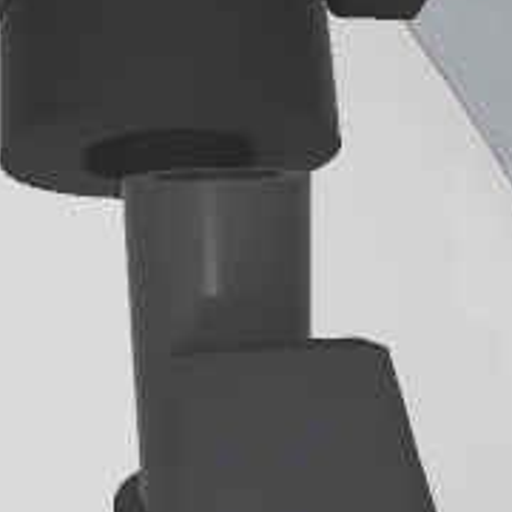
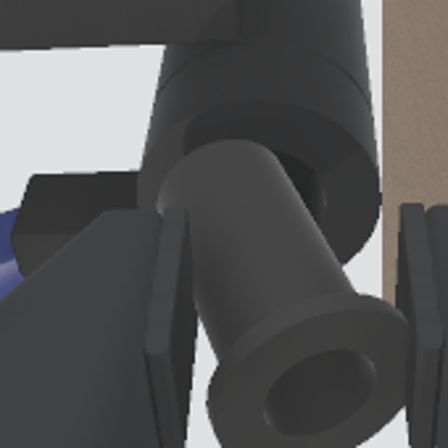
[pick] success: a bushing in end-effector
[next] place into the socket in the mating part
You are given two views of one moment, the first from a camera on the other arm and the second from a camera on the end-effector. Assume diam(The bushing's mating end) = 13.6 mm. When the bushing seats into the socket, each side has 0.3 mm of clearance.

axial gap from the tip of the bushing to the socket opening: 0.0025 m
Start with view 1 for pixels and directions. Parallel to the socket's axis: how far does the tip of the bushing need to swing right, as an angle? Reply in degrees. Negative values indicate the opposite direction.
-1
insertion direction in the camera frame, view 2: [0.01, -0.60, 0.80]
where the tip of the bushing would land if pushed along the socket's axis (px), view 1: [214, 142]
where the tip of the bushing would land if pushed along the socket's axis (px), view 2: [223, 179]
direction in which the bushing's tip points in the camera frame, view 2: [-0.34, -0.56, 0.76]
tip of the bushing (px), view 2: [221, 194]
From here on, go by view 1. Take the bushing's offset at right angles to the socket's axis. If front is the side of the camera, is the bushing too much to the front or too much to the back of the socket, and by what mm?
Too much to the front, 3.5 mm.
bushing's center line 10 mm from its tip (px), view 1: [220, 307]
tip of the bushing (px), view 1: [216, 174]
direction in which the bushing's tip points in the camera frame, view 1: [-0.04, -0.92, -0.40]
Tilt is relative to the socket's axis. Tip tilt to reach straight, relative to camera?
20° away from the camera.
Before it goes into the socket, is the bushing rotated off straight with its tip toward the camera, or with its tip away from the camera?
It's rotated with its tip toward the camera.
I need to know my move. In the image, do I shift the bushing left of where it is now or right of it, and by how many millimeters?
Left of it, 3.4 mm
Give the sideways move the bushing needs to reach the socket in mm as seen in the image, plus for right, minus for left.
-3.4 mm
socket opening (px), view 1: [170, 158]
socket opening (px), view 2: [259, 202]
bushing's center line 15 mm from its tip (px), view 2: [269, 290]
